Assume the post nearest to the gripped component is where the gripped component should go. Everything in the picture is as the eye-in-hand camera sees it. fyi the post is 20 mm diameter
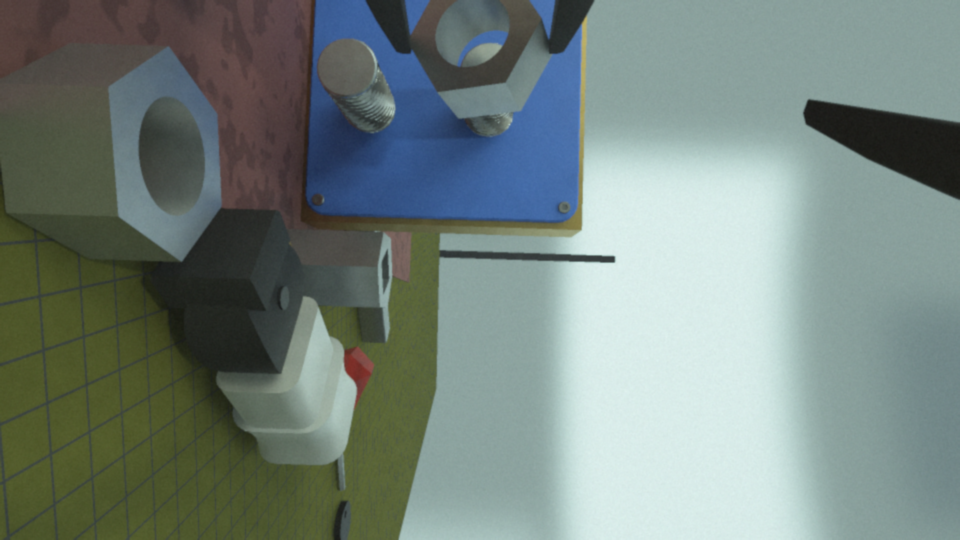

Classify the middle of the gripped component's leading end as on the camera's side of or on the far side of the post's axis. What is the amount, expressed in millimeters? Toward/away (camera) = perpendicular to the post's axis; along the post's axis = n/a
Camera's side, 3.7 mm
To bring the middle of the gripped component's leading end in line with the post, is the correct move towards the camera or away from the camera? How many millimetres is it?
Away, 3.7 mm
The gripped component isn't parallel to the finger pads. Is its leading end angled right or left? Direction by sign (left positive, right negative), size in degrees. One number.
-17
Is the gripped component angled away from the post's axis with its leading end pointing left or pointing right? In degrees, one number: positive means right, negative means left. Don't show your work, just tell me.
+18
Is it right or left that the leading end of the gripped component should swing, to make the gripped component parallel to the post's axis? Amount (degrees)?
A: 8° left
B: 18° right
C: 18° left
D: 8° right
C
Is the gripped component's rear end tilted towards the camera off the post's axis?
No
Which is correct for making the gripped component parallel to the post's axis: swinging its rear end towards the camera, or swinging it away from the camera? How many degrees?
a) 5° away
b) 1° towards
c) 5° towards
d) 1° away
c
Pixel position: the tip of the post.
(489, 71)
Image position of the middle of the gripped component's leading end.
(490, 63)
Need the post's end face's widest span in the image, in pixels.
57 px
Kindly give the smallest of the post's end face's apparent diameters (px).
55 px
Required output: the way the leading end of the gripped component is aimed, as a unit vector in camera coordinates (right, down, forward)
[0.30, 0.15, 0.94]
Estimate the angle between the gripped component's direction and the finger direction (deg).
20°
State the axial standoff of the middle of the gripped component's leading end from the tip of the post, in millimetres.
14.1 mm
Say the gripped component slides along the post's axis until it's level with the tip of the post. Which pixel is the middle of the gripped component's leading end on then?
(489, 82)
